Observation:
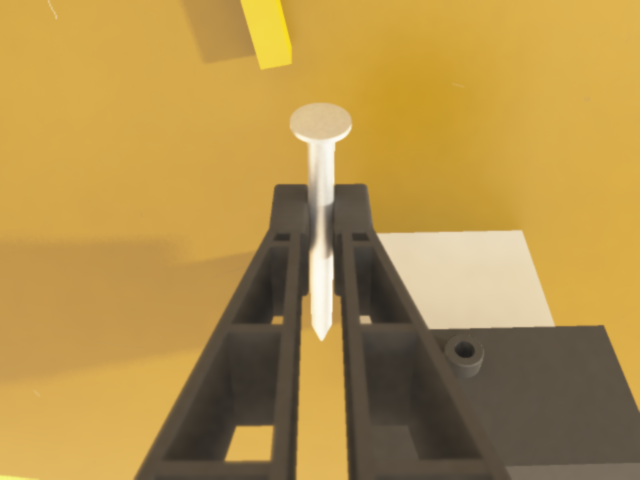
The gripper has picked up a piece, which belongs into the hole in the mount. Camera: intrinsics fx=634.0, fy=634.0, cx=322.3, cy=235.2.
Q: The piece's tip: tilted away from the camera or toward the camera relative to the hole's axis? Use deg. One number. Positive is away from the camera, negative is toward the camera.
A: +1

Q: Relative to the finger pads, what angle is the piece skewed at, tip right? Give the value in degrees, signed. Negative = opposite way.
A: 0
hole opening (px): (464, 349)
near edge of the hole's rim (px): (464, 358)
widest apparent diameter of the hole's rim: 21 px
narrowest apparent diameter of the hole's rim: 17 px
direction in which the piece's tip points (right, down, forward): [0.00, 0.69, 0.73]
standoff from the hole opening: 2.8 mm
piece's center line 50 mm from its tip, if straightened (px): (320, 219)
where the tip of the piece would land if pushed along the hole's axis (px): (321, 344)
